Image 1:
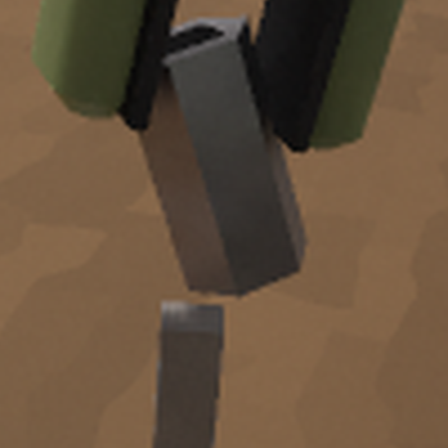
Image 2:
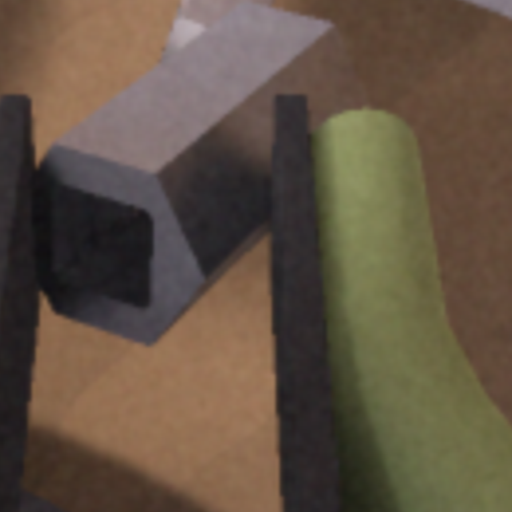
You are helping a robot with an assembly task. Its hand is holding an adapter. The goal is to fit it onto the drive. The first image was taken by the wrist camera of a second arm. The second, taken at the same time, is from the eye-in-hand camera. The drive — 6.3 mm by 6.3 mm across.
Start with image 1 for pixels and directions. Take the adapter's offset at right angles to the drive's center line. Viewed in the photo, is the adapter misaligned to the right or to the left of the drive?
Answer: Right
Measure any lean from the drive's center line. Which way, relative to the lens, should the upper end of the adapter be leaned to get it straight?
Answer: Away from the lens
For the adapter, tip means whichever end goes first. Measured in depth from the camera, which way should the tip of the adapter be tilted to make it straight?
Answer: Toward the camera
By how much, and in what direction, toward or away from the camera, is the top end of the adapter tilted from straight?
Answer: 2° toward the camera
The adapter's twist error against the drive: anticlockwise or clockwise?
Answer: The twist error is anticlockwise.
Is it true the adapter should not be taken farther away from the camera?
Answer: Yes
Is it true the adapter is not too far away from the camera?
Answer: No
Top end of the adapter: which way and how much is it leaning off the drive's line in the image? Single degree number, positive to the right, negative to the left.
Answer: -20°
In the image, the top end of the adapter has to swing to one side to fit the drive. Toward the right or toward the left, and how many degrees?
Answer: Toward the right, 20°
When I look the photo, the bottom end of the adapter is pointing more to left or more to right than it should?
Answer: right
